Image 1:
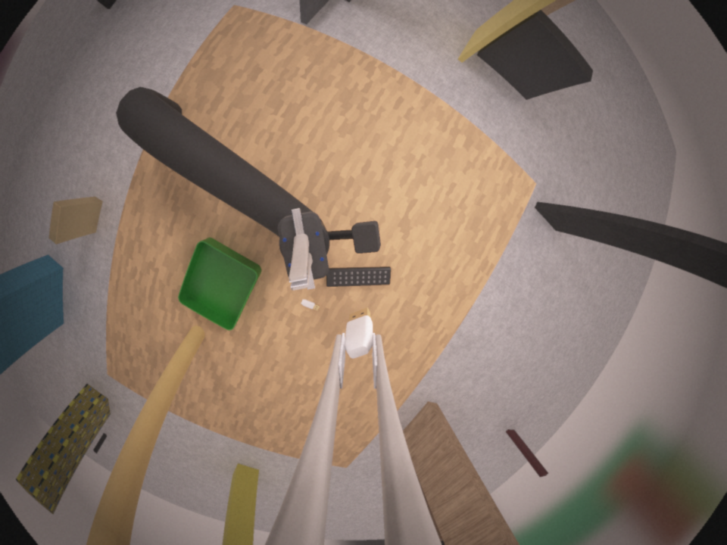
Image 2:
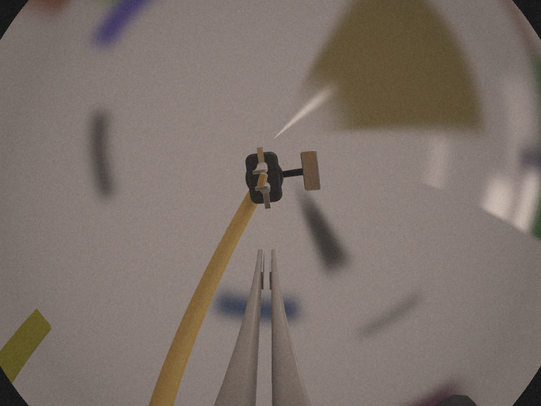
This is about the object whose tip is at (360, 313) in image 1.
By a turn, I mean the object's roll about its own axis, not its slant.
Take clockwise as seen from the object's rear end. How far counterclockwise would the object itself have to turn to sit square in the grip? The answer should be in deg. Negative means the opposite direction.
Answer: -24
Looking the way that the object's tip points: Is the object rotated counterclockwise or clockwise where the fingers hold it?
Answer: counterclockwise
